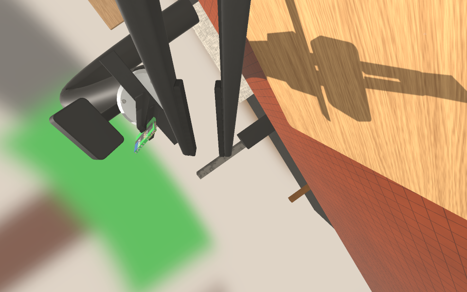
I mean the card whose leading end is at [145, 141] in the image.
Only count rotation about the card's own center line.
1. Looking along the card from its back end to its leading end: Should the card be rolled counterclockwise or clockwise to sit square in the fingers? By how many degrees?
14° counterclockwise
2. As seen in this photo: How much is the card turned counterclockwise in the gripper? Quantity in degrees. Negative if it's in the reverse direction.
14
